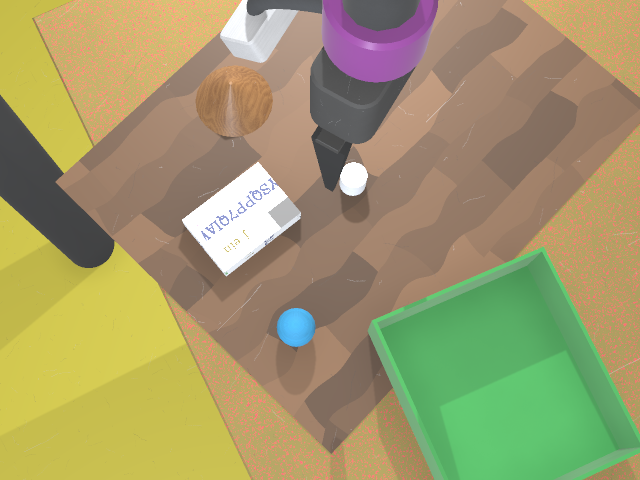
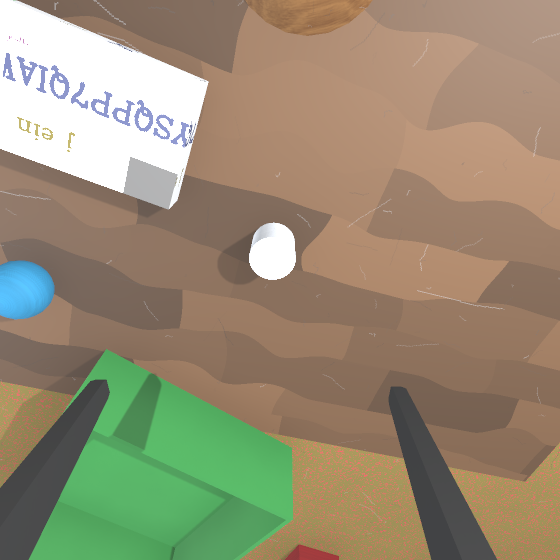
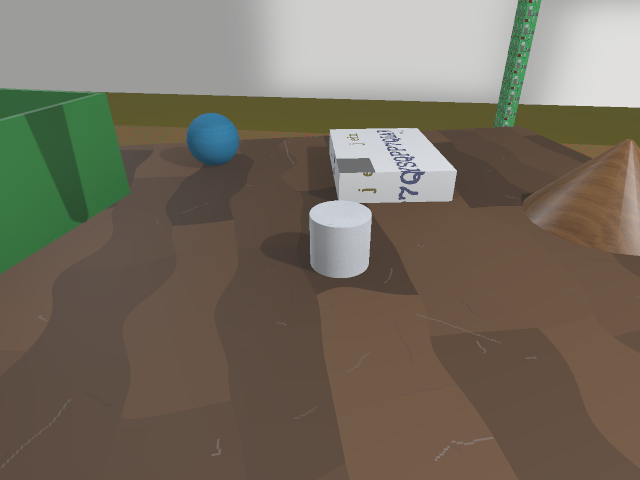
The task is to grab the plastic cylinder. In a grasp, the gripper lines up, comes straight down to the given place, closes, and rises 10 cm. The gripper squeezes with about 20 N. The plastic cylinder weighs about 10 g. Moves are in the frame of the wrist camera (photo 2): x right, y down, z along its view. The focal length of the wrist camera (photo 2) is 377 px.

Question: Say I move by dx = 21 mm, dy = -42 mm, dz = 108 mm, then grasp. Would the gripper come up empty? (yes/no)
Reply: yes
